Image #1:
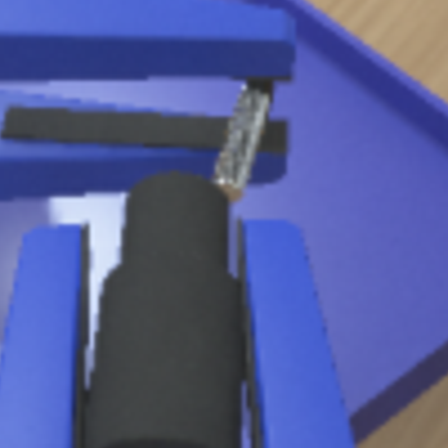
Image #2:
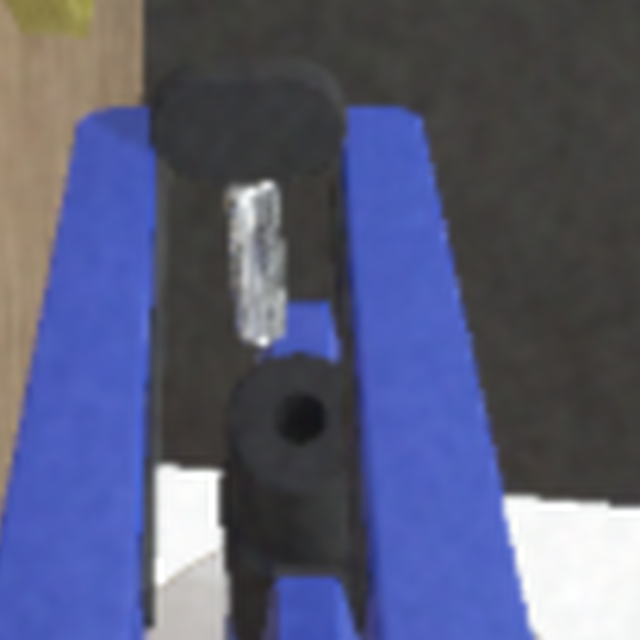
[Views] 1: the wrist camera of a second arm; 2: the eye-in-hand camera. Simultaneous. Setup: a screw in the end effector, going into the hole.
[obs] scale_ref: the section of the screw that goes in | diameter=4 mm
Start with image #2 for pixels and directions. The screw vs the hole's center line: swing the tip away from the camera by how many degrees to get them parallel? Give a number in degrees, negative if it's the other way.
+11
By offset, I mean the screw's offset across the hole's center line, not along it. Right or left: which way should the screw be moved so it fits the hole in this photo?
right
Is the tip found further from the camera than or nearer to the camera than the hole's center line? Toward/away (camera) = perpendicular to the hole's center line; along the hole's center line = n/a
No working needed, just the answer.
Further
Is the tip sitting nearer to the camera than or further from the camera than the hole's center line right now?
Further
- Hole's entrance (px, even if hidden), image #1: x=178, y=205
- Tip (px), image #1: x=226, y=192
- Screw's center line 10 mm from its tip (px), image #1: x=244, y=131
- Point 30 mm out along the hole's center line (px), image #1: x=189, y=27
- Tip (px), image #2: x=261, y=327
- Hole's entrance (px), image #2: x=299, y=418
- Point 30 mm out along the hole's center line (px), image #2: x=284, y=183
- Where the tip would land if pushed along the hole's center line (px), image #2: x=264, y=358
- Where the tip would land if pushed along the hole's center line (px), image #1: x=225, y=223
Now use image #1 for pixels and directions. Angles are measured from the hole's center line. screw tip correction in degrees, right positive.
11
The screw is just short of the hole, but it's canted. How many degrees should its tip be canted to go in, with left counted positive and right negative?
-11°
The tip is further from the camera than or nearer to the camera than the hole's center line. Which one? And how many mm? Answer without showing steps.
2.6 mm further
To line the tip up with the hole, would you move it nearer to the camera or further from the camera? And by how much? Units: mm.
2.6 mm nearer
